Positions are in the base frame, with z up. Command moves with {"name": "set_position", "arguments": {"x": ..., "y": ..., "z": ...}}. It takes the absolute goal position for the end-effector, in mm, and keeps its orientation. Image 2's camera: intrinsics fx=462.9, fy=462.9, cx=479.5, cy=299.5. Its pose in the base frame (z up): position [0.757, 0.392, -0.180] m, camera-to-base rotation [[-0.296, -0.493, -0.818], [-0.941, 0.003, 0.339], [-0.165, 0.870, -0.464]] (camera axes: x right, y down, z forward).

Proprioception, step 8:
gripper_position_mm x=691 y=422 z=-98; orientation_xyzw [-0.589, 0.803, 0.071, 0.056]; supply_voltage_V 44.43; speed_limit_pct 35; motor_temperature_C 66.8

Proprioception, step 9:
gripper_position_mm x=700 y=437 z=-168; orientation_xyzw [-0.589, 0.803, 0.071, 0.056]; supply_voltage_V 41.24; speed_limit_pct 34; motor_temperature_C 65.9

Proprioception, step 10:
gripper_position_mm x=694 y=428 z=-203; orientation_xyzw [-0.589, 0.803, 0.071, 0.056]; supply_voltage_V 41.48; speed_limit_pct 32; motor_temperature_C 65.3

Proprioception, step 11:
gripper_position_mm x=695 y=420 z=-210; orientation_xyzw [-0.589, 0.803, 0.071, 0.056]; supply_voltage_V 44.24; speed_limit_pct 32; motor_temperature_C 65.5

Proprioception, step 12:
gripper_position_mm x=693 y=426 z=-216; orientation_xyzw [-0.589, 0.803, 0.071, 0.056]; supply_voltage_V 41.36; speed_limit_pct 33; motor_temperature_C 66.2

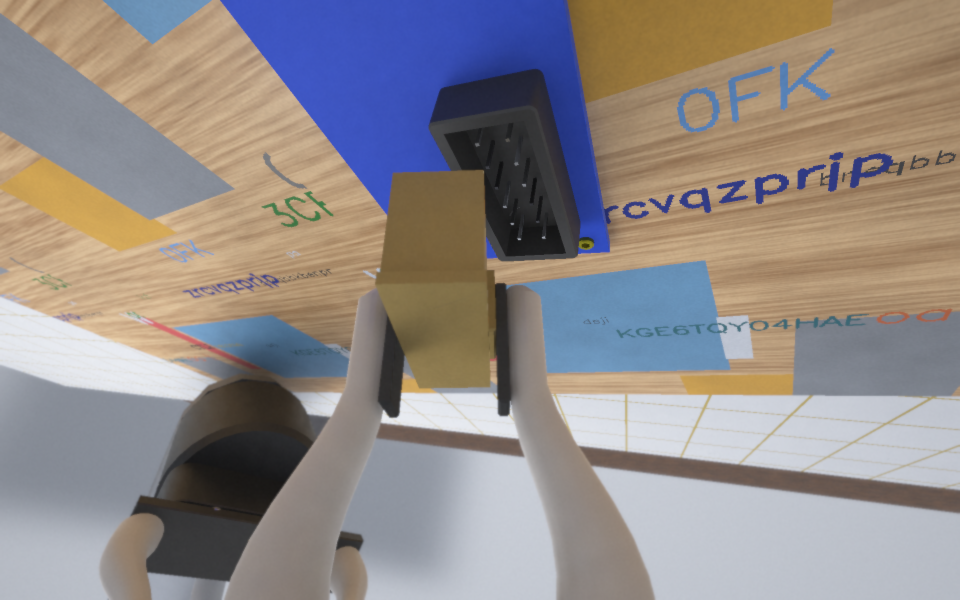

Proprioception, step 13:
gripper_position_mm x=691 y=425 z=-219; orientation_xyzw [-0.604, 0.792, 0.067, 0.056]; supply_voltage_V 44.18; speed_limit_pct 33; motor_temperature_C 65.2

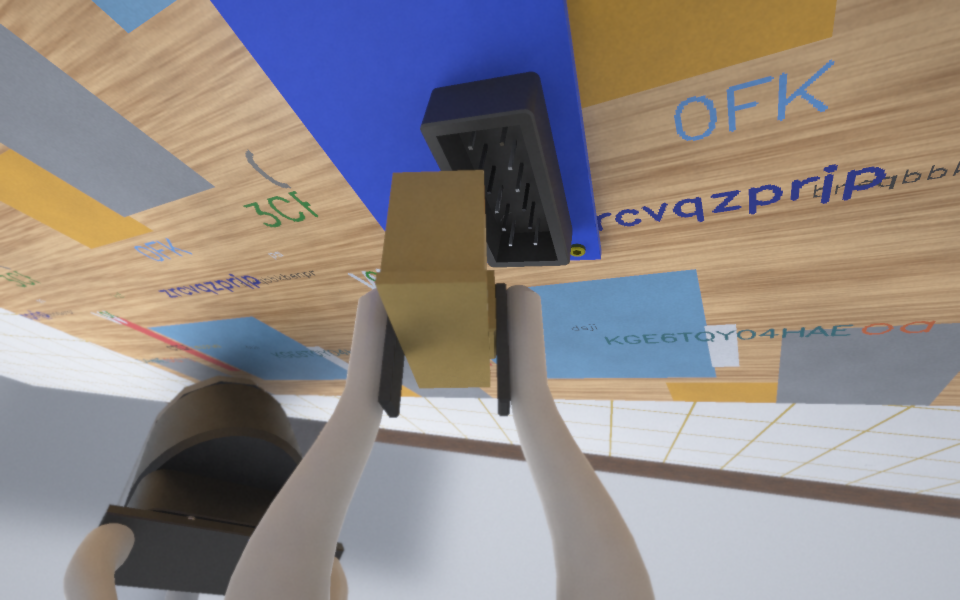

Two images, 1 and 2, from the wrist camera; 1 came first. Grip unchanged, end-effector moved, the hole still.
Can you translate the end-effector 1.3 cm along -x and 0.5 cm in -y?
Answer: {"name": "set_position", "arguments": {"x": 678, "y": 420, "z": -219}}
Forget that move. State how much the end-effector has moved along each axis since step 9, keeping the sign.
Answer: x=-9 y=-12 z=-51
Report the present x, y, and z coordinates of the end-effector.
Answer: x=691 y=425 z=-219
